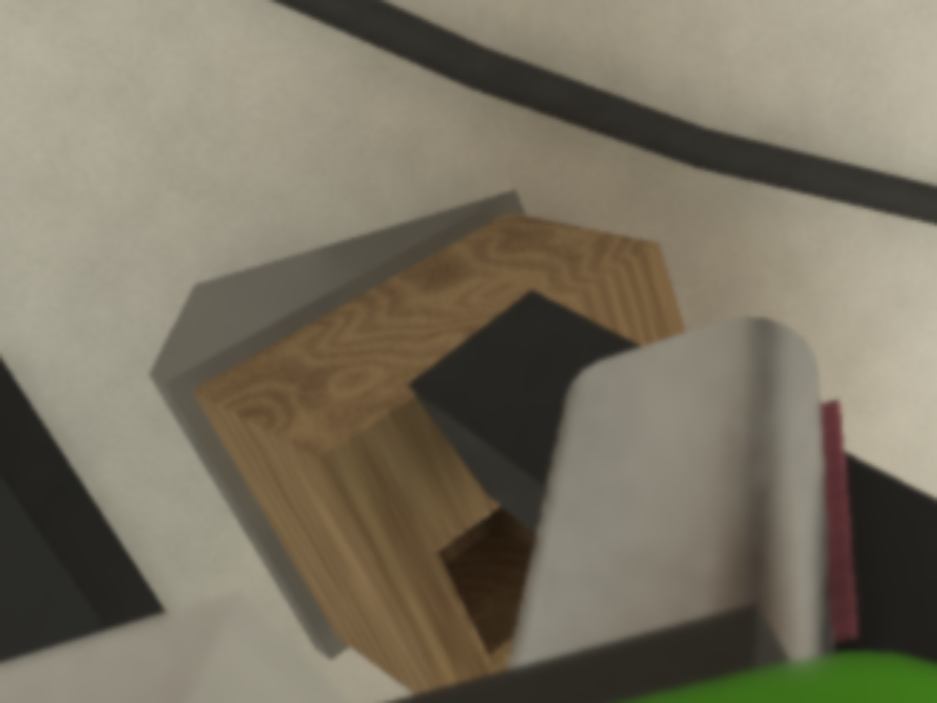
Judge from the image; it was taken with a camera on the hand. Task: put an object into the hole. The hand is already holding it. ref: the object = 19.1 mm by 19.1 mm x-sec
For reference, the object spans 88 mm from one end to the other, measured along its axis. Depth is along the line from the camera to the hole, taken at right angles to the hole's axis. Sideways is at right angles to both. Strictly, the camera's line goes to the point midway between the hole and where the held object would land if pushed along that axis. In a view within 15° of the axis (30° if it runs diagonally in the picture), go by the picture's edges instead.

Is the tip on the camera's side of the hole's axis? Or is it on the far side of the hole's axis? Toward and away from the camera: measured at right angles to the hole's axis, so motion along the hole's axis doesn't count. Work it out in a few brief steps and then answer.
Tip at x=508, y=393, hole at x=522, y=566
Gap along the axis ≈ 5.9 mm
Pushed straight in, it lands at x=481, y=383
Its miss has a component of 116.3 px towards the camera
Scale that way ≈ 5.96 px/mm
Offset = 116.3 / 5.96 = 19.5 mm
So: Camera's side

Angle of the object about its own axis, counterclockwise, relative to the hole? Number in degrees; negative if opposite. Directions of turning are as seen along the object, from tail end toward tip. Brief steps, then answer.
Across its tip, its midline runs from x=447, y=441 to x=565, y=347
Matched to the hole, that would run from x=441, y=430 to x=570, y=358
So it's rolled about 10° counterclockwise
So: 10

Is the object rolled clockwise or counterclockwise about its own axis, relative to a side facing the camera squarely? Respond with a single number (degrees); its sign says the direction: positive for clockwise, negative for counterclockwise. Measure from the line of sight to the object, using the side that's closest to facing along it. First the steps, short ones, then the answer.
Across its tip, its midline runs from x=447, y=441 to x=565, y=347
Square to the camera, that would run from x=464, y=457 to x=550, y=330
So it's rolled about 20° clockwise
So: 20

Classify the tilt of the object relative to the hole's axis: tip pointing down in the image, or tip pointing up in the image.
Up

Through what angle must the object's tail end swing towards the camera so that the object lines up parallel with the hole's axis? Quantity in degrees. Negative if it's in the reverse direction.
-3

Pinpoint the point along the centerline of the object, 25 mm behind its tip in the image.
x=614, y=464

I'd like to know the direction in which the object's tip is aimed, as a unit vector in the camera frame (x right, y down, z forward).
[-0.62, -0.36, 0.70]

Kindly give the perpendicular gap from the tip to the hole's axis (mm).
27.8
